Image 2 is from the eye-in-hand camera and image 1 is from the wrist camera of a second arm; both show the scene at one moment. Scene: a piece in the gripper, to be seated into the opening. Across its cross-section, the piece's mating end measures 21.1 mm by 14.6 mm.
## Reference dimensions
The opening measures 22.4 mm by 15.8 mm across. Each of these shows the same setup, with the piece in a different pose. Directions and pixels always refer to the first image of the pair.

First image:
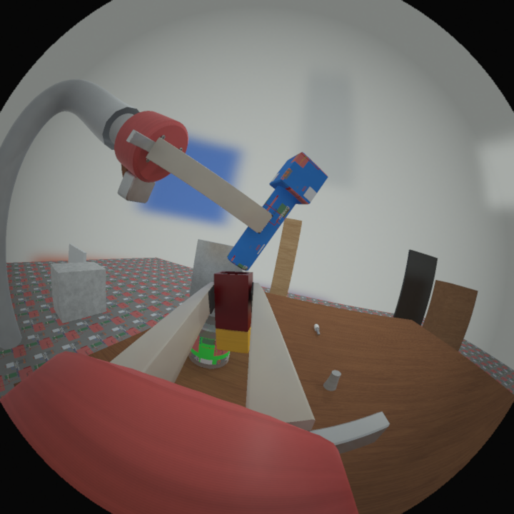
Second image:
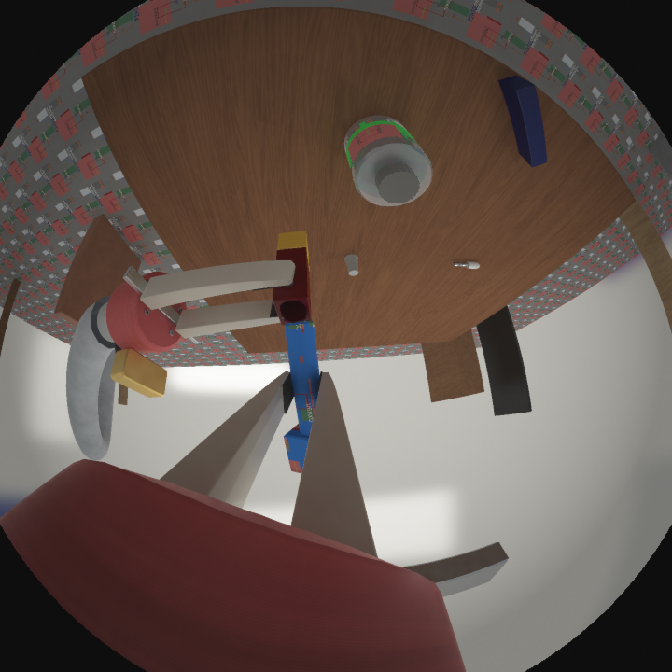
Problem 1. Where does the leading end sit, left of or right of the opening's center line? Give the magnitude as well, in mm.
right, 2.1 mm
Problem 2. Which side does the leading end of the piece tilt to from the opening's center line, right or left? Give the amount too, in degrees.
left, 34°
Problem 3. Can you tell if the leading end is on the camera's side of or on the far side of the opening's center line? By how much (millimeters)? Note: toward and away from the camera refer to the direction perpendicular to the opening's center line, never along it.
far side, 2.9 mm
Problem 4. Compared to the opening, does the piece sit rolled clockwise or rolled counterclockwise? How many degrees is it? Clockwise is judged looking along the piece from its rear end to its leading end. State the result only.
counterclockwise, 26°
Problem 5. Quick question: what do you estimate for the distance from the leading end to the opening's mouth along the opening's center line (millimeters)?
6.5 mm

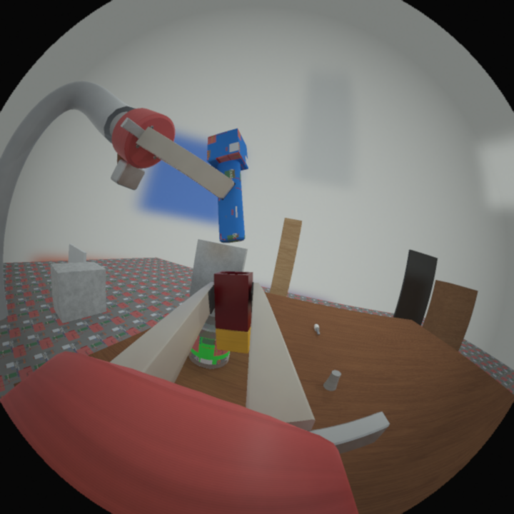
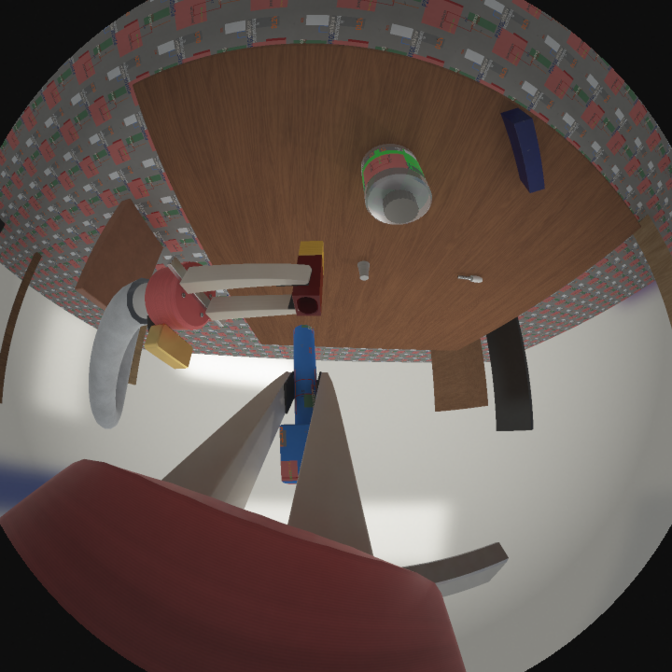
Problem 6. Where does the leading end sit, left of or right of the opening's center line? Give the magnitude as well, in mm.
left, 1.9 mm
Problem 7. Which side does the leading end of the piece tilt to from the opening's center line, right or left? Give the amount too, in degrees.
right, 5°
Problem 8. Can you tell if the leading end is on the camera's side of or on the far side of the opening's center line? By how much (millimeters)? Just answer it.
0.0 mm
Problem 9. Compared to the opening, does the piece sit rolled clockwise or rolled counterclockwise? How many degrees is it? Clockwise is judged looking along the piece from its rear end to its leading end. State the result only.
clockwise, 5°
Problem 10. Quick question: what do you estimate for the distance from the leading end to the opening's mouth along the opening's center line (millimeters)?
25.3 mm
